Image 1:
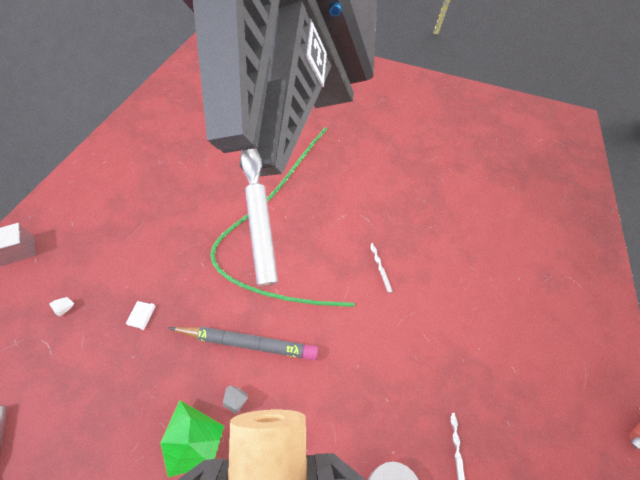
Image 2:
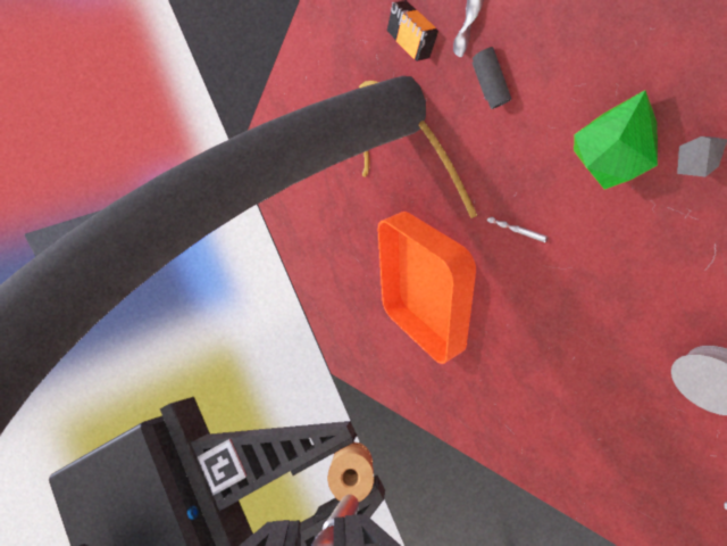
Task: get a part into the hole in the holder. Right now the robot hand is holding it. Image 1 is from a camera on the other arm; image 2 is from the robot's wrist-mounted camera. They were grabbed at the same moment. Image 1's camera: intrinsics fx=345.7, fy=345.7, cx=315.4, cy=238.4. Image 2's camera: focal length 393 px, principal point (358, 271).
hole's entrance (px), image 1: (268, 418)
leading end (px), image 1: (267, 285)
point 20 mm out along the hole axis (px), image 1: (269, 332)
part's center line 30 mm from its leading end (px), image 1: (254, 182)
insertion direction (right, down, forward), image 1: [0.02, 0.97, -0.25]
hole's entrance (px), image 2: (350, 477)
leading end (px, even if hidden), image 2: (350, 504)
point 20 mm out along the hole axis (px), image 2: (347, 495)
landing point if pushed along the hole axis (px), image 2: (353, 474)
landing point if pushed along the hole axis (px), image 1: (266, 416)

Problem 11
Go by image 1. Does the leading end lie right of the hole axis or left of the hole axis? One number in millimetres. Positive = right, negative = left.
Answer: 0

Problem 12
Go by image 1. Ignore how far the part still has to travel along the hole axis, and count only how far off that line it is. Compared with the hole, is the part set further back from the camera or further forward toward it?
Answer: Further back

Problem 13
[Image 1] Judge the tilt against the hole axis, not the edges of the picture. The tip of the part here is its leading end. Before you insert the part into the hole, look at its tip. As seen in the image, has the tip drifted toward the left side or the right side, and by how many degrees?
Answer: The right side, 8.0 degrees

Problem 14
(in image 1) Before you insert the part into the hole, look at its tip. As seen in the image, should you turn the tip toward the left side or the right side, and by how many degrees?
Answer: The left side, 8.0 degrees
